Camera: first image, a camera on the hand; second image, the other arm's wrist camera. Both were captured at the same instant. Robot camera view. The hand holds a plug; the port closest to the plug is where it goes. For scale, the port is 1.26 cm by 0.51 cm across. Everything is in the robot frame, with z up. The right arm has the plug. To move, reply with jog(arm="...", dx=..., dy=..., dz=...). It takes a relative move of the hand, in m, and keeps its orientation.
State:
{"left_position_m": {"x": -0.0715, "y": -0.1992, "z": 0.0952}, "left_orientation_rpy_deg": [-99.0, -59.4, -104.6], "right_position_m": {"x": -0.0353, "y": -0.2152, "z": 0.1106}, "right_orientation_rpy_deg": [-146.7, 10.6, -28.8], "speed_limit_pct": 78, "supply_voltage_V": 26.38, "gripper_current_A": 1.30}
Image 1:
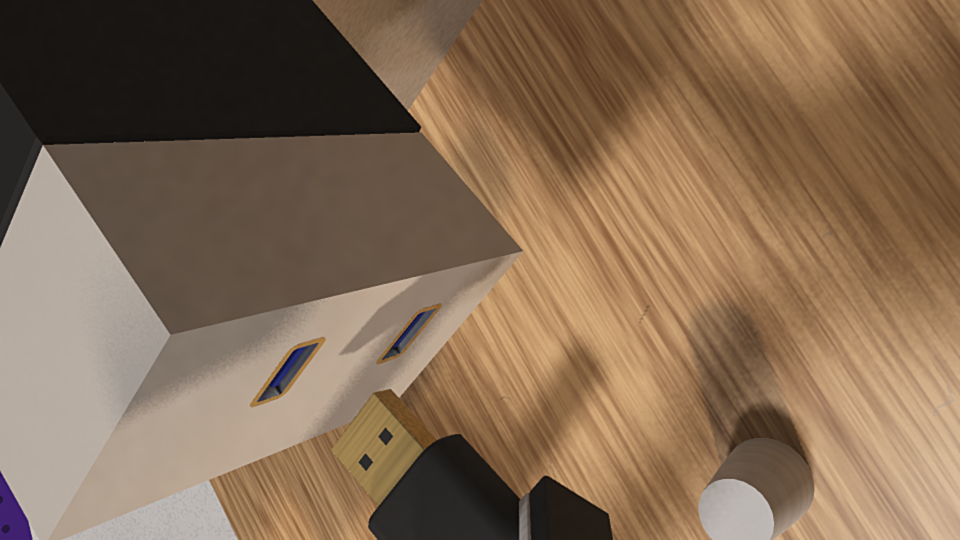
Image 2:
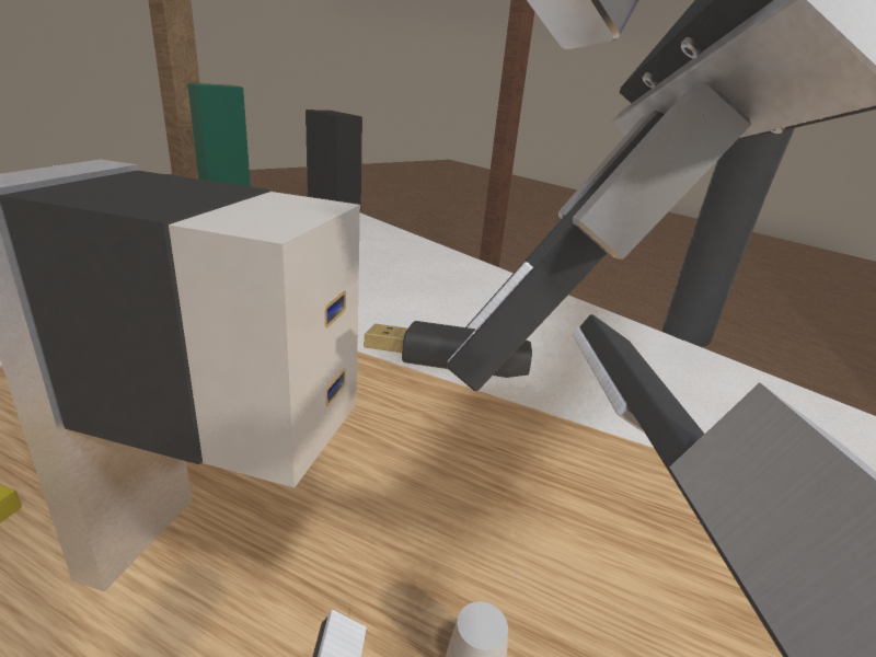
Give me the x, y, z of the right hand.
{"x": -0.0353, "y": -0.2152, "z": 0.1106}
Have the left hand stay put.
jog(arm="left", dx=0.0000, dy=0.0000, dz=0.0000)
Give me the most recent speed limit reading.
78%
